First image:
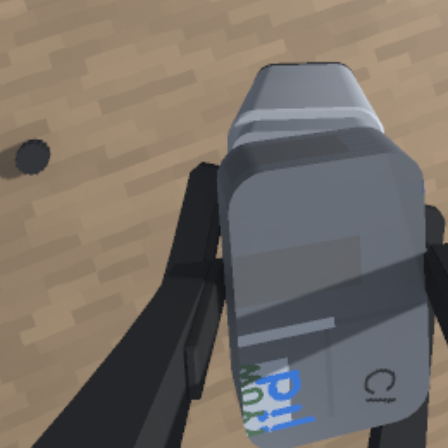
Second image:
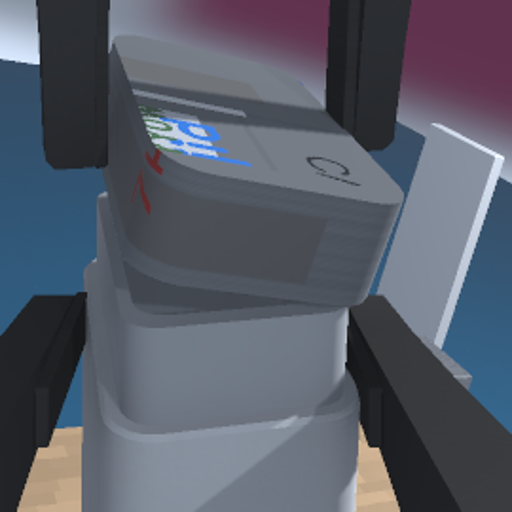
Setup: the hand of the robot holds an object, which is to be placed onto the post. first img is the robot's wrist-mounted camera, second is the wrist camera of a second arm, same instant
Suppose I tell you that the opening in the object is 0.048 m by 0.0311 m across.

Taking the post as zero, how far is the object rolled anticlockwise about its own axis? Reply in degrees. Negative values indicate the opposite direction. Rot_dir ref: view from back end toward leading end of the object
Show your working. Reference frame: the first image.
Across its leading end, its midline runs from [223, 277] to [396, 245]
Matched to the post, that would run from [223, 274] to [396, 248]
So it's rolled about 2° anticlockwise
So: 2
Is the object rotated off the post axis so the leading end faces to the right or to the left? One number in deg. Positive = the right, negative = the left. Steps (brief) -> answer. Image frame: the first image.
Leading end at [312, 261]
10 mm back along its center line: [327, 288]
If it were straight, that would be at [313, 282]
The difference has a component of 13.5 px to the right
At about 5.6 px/mm, that's 13.5 / 5.6 = 2.4 mm
Its back end leans asin(2.4 / 10) = 14° that way, so its leading end points to the left
So: -14
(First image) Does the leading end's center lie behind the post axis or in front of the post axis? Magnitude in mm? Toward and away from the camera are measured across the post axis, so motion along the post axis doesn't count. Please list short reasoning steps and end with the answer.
The first image: leading end at [312, 261], post at [309, 246]
The second image: leading end at [211, 194], post at [205, 240]
Let g be the gap along the axis, d the offset away from the first image's camera, and s the offset to the right in the first image
s ≈ 0.6 mm
In the first image it looks 2.7 mm out along the axis: 0.34 g + 0.94 d - 0.01 s = 2.7
In the second image it looks 6.7 mm out along the axis: 0.91 g - 0.4 d + 0.09 s = 6.7
Solving: g = 7.4 mm, d = 0.2 mm
So: behind, 0.2 mm
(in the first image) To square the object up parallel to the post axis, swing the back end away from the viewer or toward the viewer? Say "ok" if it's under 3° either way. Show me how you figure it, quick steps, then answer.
Leading end at [312, 261]
10 mm back along its center line: [327, 288]
If it were straight, that would be at [313, 282]
The difference has a component of 7.3 px away from the viewer
At about 5.56 px/mm, that's 7.3 / 5.56 = 1.3 mm
Its back end leans asin(1.3 / 10) = 7° that way, so its leading end points toward the viewer
So: toward
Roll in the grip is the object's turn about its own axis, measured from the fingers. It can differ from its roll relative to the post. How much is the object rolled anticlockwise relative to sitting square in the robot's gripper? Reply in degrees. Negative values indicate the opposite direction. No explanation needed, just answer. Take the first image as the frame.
-1
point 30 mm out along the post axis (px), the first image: [310, 314]
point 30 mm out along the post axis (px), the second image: [211, 47]
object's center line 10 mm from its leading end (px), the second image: [230, 134]
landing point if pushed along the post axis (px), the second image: [210, 240]
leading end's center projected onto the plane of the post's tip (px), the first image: [312, 247]
